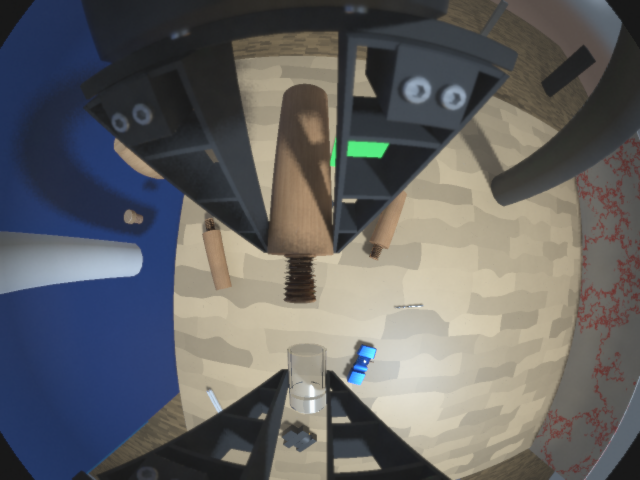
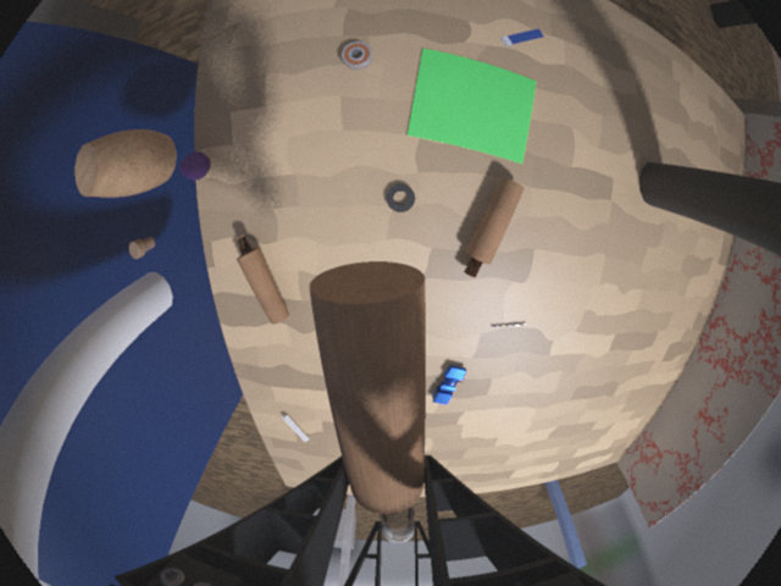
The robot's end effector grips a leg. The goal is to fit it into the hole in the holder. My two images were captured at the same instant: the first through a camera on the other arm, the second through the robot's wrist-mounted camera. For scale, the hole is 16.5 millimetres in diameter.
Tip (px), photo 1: [300, 301]
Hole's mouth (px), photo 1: [306, 349]
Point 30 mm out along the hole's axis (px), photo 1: [306, 291]
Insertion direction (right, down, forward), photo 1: [0.00, 0.99, -0.10]
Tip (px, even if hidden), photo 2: [389, 502]
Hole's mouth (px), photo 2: [396, 513]
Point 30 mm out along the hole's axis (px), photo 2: [395, 493]
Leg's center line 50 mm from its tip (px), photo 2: [382, 446]
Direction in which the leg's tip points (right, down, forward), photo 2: [0.04, 0.92, 0.40]
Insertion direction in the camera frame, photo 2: [0.05, 0.91, 0.41]
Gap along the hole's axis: 25.8 mm
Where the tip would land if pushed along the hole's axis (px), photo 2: [391, 519]
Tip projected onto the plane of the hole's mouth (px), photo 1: [300, 351]
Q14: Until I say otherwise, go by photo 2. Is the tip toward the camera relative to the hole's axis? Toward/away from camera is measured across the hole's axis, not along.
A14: Yes
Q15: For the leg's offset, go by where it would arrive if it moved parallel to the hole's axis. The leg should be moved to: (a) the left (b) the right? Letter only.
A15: b
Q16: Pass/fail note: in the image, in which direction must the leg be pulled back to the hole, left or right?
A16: Right
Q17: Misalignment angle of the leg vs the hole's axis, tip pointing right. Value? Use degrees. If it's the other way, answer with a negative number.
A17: -0.3
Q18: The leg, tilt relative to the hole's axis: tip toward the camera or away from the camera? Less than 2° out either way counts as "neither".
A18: neither
